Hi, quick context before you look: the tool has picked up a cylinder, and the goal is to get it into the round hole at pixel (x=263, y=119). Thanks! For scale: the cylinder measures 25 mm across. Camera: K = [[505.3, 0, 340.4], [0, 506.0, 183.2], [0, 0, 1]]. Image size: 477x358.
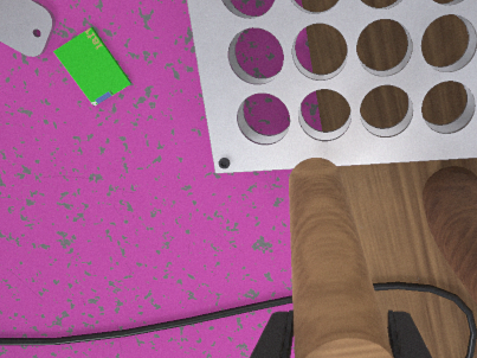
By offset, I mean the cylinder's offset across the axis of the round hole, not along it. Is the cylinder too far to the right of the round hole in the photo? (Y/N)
Y

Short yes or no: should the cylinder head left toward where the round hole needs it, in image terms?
Yes

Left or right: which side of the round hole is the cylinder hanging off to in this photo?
right

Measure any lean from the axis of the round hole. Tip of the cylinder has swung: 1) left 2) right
1

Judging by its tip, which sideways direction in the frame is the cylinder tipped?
Left

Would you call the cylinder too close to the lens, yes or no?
No

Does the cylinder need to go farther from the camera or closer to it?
Closer to the camera, by 17 mm.

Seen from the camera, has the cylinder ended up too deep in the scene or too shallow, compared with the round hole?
Too deep
